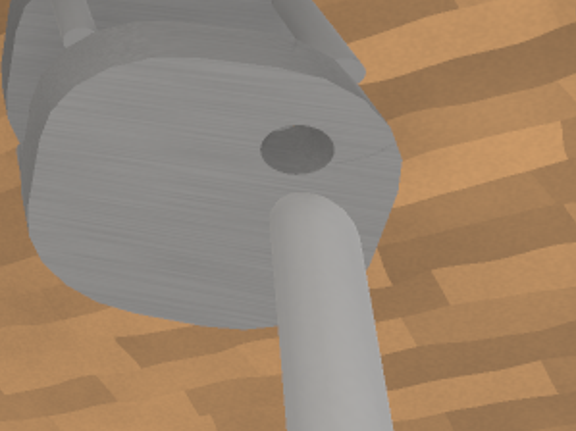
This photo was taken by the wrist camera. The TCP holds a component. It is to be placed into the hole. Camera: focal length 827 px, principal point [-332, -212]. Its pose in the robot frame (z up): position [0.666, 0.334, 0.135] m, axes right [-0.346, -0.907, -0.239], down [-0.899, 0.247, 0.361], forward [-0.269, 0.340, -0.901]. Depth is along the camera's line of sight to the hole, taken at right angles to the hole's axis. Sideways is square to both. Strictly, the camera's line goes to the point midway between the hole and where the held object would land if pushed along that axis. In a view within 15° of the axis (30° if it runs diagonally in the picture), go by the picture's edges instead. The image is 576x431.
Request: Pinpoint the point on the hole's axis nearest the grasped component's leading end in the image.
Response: [358, 254]
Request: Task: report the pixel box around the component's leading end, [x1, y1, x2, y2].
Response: [290, 190, 330, 213]
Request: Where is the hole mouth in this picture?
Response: [297, 150]
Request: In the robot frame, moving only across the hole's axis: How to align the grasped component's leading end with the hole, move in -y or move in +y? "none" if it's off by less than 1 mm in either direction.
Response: -y
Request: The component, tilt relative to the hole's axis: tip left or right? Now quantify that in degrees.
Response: right, 17°
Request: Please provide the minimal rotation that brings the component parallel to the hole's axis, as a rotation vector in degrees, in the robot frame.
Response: [17, 3, 0]
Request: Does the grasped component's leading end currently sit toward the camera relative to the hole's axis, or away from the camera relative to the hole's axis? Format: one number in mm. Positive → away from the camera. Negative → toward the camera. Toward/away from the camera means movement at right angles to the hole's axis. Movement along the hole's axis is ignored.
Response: -9.1
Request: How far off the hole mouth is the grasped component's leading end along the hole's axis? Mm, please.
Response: 16.2 mm
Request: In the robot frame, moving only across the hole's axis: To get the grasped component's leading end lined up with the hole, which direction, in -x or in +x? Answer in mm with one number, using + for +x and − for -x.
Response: -8.4
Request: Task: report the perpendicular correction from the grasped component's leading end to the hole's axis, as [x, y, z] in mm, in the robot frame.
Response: [-8.4, -3.9, 0.0]
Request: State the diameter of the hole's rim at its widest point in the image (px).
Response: 74 px
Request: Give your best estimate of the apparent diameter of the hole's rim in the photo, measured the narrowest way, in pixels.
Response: 49 px
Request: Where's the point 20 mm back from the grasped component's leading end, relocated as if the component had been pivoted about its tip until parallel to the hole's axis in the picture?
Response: [408, 375]
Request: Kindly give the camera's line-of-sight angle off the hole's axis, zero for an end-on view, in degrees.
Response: 46°
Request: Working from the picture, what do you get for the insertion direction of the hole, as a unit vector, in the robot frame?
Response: [0.00, 0.00, -1.00]
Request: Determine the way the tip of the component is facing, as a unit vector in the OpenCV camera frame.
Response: [0.47, -0.47, 0.75]
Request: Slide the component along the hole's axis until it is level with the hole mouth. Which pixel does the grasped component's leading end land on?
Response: [254, 103]
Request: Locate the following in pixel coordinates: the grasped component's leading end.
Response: [309, 202]
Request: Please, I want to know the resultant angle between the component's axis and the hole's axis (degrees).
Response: 17°
